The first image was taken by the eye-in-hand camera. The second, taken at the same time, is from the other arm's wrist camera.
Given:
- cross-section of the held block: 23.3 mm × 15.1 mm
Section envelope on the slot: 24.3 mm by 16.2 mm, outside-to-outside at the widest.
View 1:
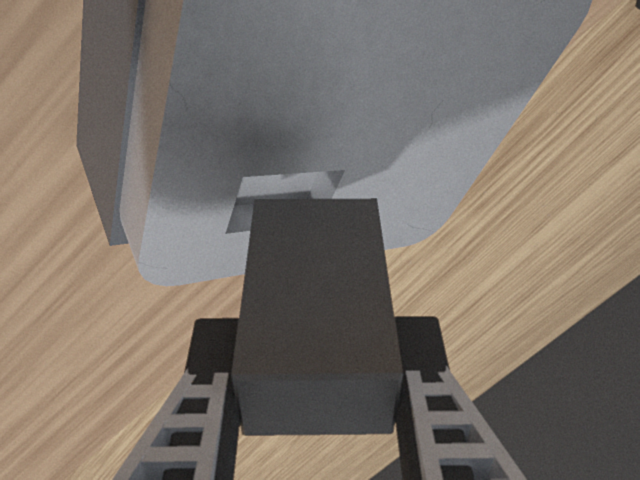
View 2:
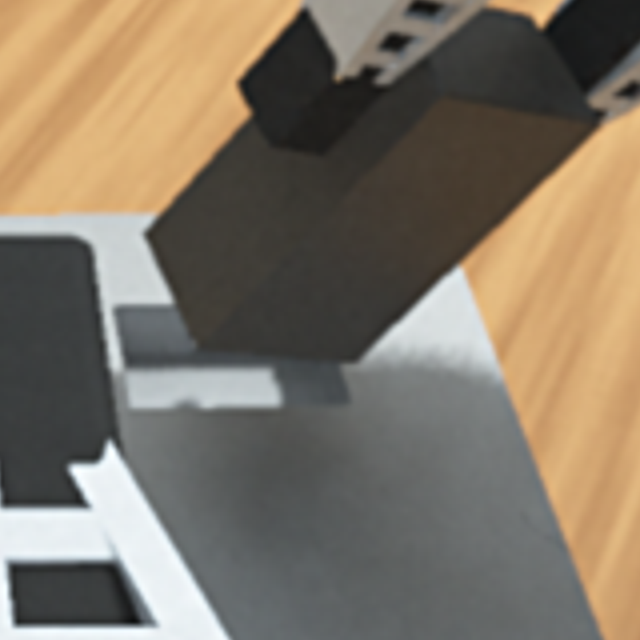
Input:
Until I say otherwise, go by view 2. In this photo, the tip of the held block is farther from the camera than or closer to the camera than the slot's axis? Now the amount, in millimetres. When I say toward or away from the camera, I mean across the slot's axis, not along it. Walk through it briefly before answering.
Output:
View 2: tip at (245, 302), slot at (228, 353)
View 1: tip at (316, 227), slot at (285, 201)
Let g be the gap along the axis, d the offset away from view 2's camera, and s the offset to the right in view 2
s ≈ 1.0 mm
In view 2 it looks 5.7 mm out along the axis: 0.73 g + 0.69 d = 5.7
In view 1 it looks 2.6 mm across the axis (right is positive): -0.8 d - 0.59 s = 2.6
Solving: g = 11.6 mm, d = -4.0 mm
So: 4.0 mm closer
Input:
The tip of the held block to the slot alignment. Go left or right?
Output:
Left
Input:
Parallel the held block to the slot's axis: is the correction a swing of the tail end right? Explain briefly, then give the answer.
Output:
Tip at (245, 302)
30 mm back along its center line: (420, 123)
If it were straight, that would be at (279, 82)
The difference has a component of 146.5 px right
At about 10.22 px/mm, that's 146.5 / 10.22 = 14.3 mm
Its tail end leans asin(14.3 / 30) = 28° that way, so its tip points left
So: No
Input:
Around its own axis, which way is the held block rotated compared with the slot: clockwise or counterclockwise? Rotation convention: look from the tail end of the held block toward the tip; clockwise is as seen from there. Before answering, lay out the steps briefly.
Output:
Across its tip, its midline runs from (220, 251) to (272, 355)
Matched to the slot, that would run from (236, 255) to (256, 351)
So it's rolled about 18° counterclockwise
So: Counterclockwise
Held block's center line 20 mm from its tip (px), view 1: (316, 301)
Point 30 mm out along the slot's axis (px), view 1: (351, 313)
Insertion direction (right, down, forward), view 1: [-0.44, -0.73, 0.52]
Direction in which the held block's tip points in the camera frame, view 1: [-0.01, -0.65, 0.76]
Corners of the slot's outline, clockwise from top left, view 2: (110, 305), (321, 302), (352, 404), (131, 408)
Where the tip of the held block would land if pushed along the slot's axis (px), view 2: (234, 380)
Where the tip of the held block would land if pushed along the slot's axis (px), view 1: (291, 187)
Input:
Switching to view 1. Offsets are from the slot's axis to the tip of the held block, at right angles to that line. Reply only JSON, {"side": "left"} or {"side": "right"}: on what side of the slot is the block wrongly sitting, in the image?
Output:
{"side": "right"}
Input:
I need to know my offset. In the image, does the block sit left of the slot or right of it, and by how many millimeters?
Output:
Right of it, 2.6 mm
